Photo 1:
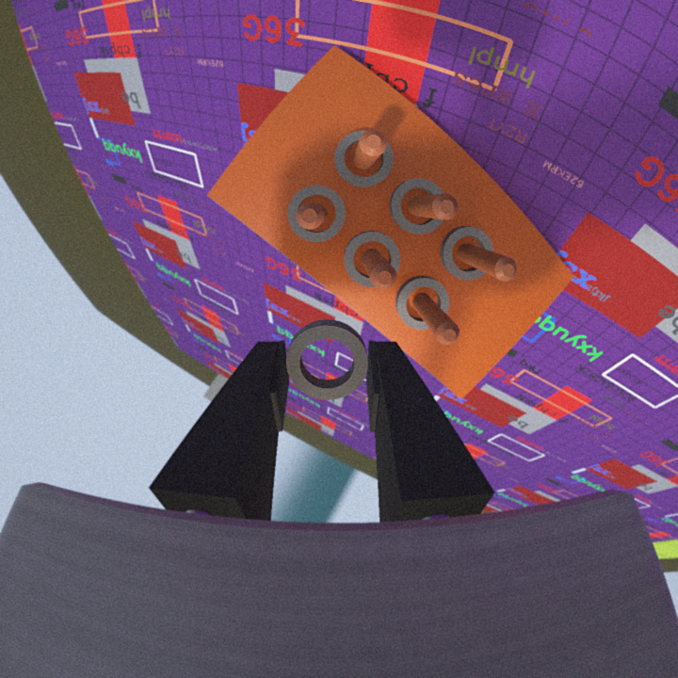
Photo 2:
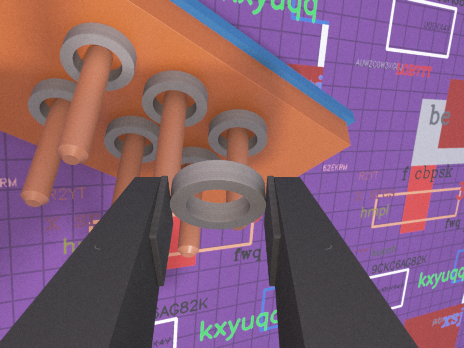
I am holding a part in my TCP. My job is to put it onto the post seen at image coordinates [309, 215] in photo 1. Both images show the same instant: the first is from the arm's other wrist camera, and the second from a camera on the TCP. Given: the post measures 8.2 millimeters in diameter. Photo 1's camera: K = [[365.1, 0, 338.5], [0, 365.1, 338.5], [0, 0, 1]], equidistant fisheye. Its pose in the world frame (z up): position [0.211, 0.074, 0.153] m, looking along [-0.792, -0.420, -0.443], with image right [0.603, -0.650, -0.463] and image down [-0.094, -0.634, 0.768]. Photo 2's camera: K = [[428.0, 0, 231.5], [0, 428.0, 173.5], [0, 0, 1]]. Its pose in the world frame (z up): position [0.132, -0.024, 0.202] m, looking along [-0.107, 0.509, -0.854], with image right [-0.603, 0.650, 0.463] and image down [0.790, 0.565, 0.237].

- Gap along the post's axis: 10.0 mm
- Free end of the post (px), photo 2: (237, 227)
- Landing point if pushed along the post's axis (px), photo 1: (328, 343)
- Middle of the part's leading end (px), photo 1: (327, 356)
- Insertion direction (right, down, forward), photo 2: [0.01, -0.82, 0.58]
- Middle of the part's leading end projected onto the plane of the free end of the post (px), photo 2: (219, 154)
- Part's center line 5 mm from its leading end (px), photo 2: (218, 204)
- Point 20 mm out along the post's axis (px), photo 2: (237, 285)
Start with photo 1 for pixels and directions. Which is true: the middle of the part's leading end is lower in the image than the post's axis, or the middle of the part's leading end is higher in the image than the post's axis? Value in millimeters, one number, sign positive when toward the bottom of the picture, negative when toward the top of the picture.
39.5
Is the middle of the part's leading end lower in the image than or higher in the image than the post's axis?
Lower
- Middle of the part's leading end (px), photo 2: (218, 186)
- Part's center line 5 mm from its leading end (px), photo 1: (327, 363)
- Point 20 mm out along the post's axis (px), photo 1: (303, 217)
